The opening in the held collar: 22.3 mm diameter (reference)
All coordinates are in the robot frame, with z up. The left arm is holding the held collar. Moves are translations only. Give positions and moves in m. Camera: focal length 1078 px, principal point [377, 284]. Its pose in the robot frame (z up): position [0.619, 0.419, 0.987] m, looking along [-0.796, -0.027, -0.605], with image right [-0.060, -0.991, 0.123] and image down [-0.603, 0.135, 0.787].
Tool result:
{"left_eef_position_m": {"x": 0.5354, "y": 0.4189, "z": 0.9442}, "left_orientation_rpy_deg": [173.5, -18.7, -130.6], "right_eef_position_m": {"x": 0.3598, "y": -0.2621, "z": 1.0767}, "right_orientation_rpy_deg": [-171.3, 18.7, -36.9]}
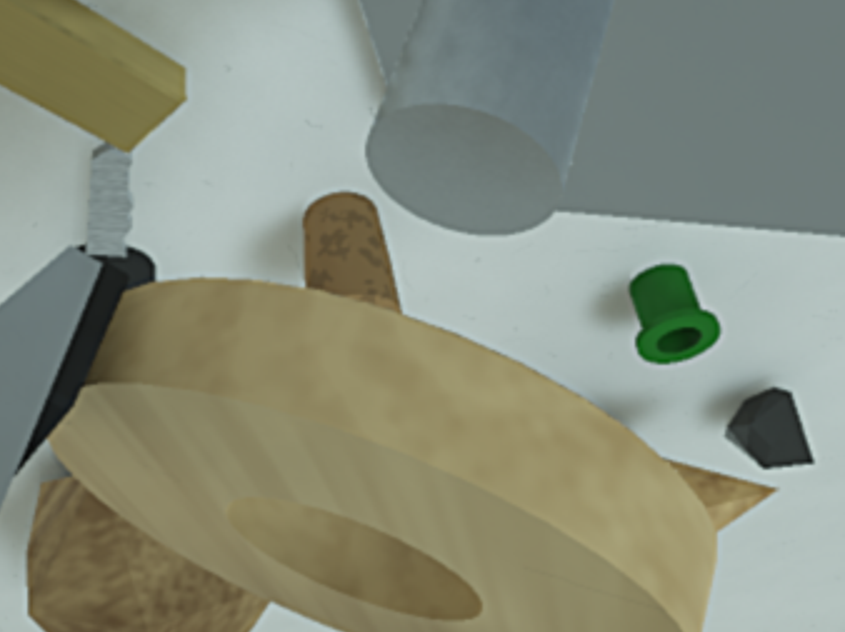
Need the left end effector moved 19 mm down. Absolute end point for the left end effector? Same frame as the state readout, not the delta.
{"x": 0.5354, "y": 0.4189, "z": 0.9252}
